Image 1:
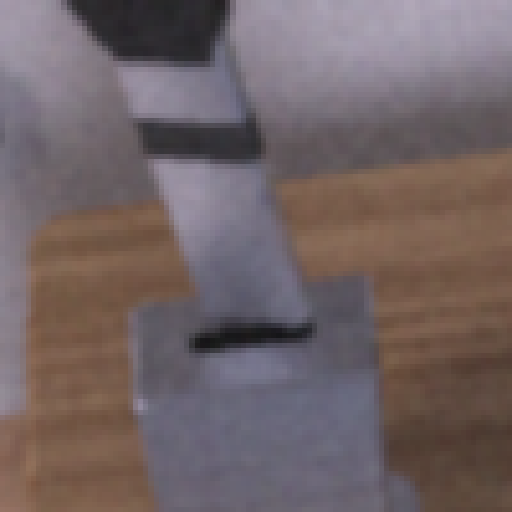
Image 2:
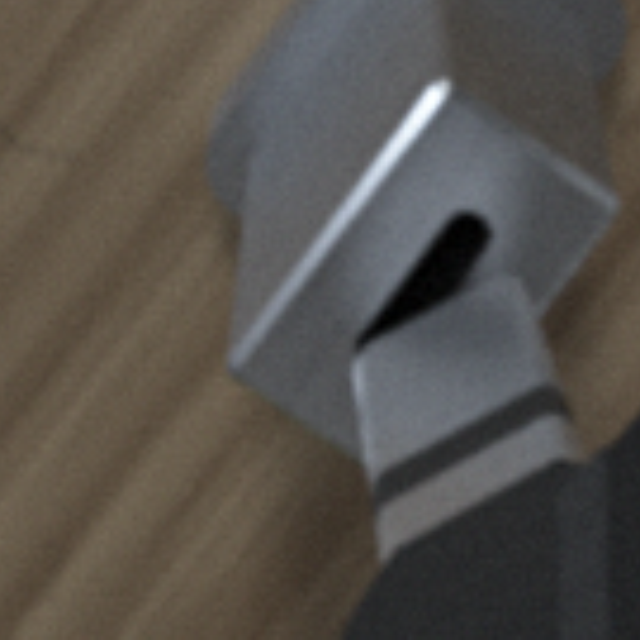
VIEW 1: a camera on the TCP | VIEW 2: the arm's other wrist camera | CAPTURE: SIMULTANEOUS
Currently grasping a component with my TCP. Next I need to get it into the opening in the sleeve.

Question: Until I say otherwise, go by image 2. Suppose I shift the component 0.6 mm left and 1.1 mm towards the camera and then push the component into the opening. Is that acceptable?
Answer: No. Tilt the component's tail end 4 degrees left and 8 degrees away from the camera, pivoting on its tip. Roll it 29 degrees counterclockwise, as seen from its tail end. Then make that move, and guide it straight in.
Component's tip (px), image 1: [258, 309]
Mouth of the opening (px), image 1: [252, 336]
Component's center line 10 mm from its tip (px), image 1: [206, 154]
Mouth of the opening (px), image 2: [423, 292]
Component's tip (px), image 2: [441, 330]
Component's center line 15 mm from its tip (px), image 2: [486, 517]
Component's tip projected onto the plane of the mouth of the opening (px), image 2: [440, 319]
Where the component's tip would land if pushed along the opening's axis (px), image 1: [259, 321]
